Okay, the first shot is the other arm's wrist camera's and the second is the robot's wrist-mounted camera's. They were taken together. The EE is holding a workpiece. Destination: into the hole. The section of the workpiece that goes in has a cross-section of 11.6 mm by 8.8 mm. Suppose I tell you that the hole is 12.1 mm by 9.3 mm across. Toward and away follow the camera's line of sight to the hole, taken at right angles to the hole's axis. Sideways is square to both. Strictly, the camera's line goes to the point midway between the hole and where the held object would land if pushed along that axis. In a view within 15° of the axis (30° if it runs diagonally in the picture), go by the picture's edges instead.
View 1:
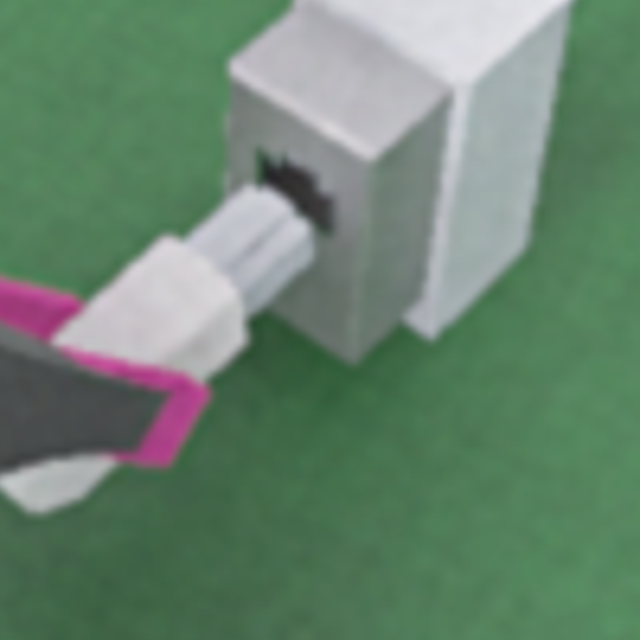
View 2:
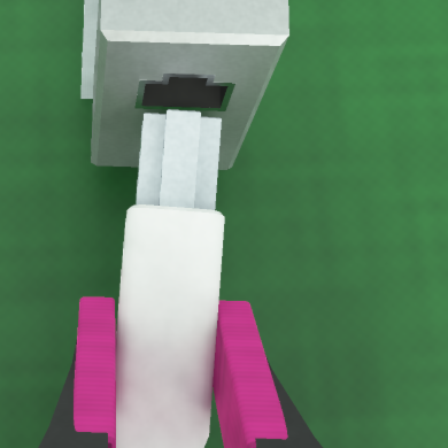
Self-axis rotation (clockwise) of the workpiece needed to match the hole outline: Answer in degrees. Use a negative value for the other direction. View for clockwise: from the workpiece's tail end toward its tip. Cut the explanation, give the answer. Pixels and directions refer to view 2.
+2

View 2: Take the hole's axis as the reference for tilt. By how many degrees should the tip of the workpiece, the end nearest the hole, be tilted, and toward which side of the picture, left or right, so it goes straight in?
4° to the left

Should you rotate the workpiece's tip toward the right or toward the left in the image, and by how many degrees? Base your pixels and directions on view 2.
Toward the left, 4°

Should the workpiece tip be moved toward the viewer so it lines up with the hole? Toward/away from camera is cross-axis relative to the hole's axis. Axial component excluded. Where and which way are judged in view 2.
Yes

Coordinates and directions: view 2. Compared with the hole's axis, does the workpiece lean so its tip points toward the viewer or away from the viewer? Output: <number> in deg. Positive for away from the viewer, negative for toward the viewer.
-8

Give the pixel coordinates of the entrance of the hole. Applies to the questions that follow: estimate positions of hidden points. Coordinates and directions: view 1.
(295, 193)

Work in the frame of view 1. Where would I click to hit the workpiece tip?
(282, 219)

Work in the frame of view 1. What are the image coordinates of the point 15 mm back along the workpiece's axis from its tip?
(207, 288)

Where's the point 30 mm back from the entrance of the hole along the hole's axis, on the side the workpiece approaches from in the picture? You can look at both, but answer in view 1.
(151, 320)

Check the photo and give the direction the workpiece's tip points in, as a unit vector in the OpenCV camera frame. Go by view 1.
[0.69, -0.61, 0.39]

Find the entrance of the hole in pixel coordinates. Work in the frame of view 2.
(183, 95)

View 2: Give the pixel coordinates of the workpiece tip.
(180, 121)

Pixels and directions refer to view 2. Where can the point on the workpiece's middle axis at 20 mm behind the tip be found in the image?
(170, 249)

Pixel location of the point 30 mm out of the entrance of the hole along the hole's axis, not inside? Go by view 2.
(182, 287)

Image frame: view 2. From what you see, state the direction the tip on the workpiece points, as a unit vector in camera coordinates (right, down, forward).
[0.09, -0.99, 0.11]

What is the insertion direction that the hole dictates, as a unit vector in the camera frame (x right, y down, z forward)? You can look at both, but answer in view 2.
[0.04, -0.97, 0.25]

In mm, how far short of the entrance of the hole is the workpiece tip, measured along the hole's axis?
2.7 mm

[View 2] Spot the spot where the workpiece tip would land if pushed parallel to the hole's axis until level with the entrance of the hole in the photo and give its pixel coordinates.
(180, 105)

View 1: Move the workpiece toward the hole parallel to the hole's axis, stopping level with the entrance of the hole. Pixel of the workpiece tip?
(294, 208)
